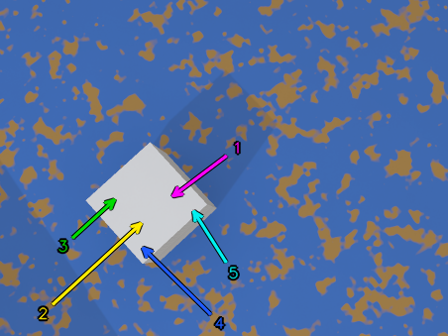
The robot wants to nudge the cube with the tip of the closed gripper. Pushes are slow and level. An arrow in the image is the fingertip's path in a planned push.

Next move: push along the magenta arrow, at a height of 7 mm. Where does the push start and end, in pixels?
From (225, 156) to (173, 195)

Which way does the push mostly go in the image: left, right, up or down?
left

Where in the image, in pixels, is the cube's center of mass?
(155, 204)

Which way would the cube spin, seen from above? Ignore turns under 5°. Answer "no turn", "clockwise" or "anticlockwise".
no turn
